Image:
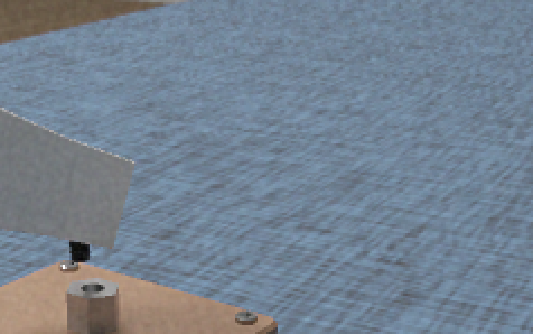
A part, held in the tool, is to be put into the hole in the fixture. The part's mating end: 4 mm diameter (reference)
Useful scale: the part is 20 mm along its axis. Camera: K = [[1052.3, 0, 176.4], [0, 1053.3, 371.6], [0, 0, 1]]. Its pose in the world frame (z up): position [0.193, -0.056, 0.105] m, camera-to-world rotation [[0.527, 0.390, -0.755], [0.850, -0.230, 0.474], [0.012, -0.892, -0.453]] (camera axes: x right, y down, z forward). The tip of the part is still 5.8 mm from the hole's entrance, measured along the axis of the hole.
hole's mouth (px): (92,288)

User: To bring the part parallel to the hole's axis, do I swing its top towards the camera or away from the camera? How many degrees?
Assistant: Can't tell exactly from this view: somewhere between 16 deg towards and 11 deg away. I'd look again from closer, or from another side.
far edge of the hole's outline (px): (92,283)

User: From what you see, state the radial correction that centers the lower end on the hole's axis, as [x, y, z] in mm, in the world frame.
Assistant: [1.5, 1.7, 0.0]
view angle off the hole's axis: 68 deg

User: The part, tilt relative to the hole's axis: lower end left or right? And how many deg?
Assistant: Can't tell exactly from this view: somewhere between 17 deg left and 11 deg right. A closer look or another angle would help.
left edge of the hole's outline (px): (81,288)
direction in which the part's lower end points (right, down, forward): [0.06, 0.90, 0.44]
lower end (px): (80,259)

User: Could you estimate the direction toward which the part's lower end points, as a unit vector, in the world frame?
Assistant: [0.05, 0.05, -1.00]
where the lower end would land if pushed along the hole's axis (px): (81,287)
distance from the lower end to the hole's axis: 0.22 cm
